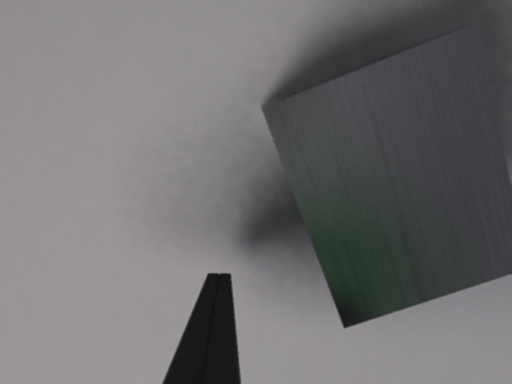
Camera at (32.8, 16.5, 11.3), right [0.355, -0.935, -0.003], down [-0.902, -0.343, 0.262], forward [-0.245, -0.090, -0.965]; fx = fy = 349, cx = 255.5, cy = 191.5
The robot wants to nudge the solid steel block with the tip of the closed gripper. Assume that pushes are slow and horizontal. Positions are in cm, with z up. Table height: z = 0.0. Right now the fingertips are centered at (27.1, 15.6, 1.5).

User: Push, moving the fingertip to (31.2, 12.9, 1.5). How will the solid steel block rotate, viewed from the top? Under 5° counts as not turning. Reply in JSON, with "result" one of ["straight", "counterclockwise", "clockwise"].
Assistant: {"result": "straight"}
